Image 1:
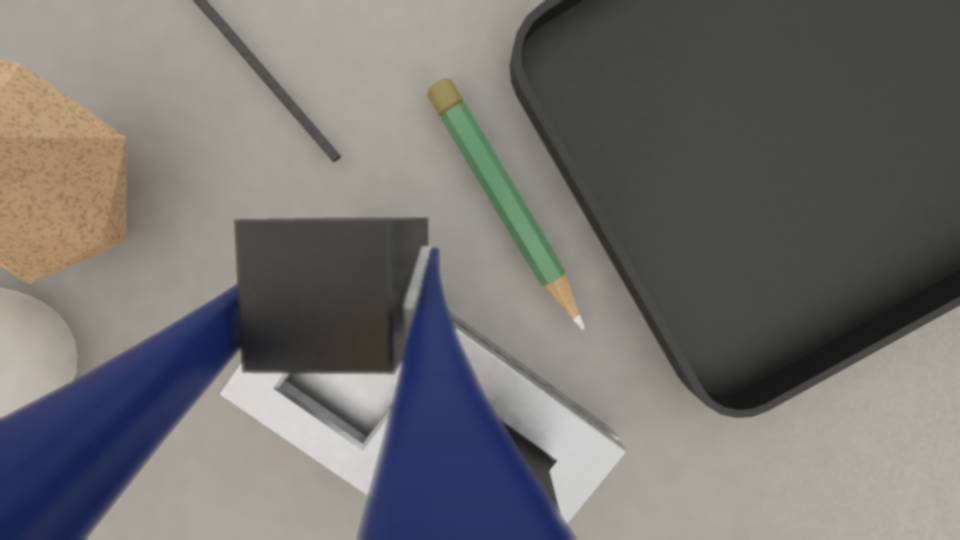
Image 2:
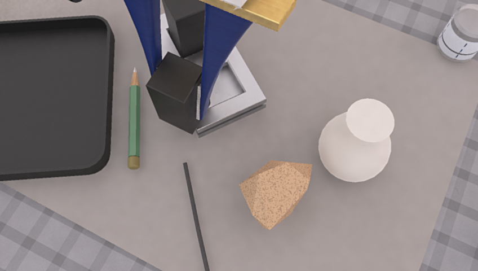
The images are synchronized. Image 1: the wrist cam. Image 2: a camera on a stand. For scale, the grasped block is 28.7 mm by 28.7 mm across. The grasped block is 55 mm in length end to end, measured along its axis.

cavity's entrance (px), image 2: (218, 83)
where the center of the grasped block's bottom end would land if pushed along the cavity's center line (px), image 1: (381, 266)
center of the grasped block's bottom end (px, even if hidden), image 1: (379, 267)

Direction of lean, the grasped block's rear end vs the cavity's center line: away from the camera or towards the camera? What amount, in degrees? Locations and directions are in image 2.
towards, 1°
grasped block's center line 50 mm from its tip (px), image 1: (323, 293)
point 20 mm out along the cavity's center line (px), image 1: (329, 402)
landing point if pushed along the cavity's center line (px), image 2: (185, 112)

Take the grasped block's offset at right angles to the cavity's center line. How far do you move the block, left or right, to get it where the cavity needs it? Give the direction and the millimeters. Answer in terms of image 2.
28.9 mm right

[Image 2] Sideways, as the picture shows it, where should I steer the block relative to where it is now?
Further right
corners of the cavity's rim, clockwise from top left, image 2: (192, 75), (227, 60), (244, 91), (208, 107)
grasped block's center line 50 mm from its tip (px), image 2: (176, 80)
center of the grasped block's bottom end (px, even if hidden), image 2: (185, 111)

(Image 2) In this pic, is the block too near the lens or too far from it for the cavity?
Too near

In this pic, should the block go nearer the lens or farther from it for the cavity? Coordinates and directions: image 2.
Farther
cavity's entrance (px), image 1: (349, 377)
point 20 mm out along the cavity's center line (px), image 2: (216, 70)
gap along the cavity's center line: 1.9 mm
